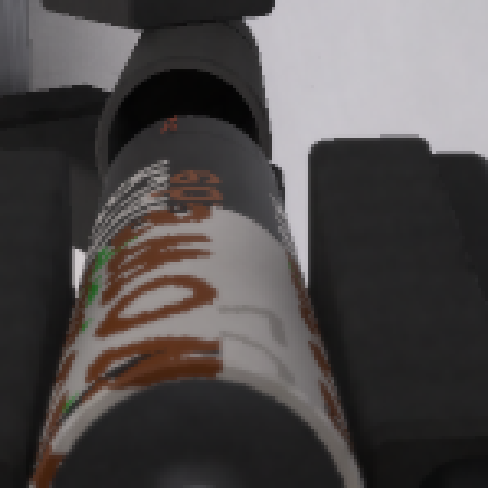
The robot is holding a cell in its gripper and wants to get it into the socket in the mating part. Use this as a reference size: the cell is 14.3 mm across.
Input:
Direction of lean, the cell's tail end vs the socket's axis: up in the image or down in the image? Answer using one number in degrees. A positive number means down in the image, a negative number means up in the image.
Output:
0

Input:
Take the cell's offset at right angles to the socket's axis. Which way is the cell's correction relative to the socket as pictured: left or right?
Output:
Left

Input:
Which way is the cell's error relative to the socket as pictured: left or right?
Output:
Right

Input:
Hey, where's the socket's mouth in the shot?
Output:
(183, 146)

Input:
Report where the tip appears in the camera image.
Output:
(190, 206)

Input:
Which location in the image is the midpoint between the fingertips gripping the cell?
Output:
(192, 291)

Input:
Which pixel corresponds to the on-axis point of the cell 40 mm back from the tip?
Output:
(194, 434)

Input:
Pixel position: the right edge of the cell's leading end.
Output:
(279, 205)

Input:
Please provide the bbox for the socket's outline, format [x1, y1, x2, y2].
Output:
[107, 68, 259, 225]

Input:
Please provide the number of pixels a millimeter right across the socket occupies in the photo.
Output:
10.2

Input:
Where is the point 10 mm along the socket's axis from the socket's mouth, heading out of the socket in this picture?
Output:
(179, 172)

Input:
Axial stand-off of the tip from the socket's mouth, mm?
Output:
Can't tell exactly when looking along the axis: about 12 to 26 mm. A look from the side would help.

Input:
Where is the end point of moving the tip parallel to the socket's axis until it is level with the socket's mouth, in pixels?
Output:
(198, 141)

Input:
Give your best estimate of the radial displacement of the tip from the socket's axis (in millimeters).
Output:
1 mm
